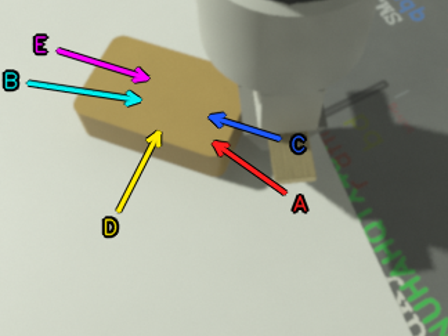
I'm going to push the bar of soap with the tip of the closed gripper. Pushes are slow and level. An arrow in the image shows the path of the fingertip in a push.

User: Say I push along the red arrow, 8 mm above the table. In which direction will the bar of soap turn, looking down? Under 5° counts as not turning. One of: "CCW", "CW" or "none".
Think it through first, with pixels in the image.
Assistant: The push goes from [284, 192] to [215, 143].
In the image, it goes mostly left.
The center of mass is at [167, 104]. Projected to the push's height, it's at [168, 109].
The push's line passes through the center of mass.
Pushing left, through the center of mass, slides it with almost no turn.
Answer: none
